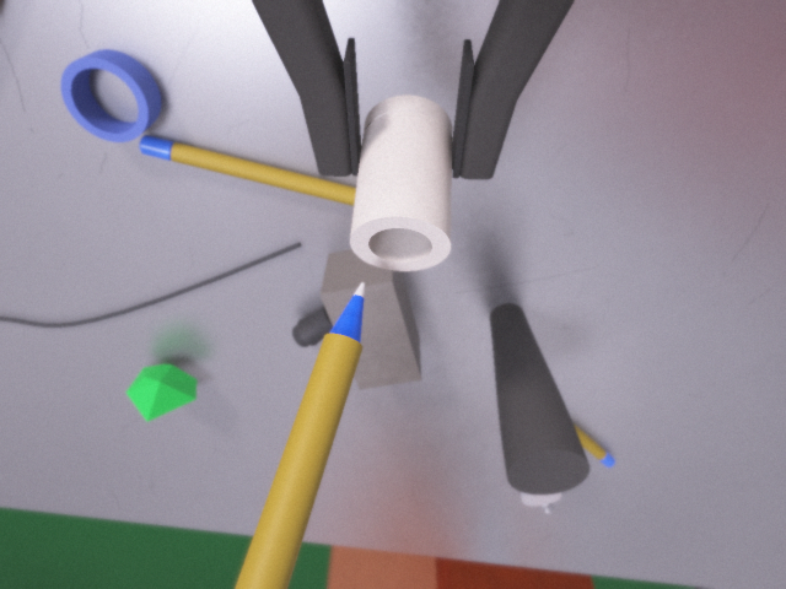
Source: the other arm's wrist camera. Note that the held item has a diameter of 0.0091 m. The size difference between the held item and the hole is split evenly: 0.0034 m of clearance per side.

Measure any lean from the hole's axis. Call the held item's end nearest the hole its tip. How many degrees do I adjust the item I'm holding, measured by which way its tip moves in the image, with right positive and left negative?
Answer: -11°
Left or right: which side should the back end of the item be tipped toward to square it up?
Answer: Right
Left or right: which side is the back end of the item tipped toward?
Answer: Left
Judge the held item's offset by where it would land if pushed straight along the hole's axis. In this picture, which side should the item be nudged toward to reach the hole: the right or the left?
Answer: It should be nudged toward the right.
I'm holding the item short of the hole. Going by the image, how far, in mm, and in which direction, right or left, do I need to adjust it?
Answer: 8.2 mm, right
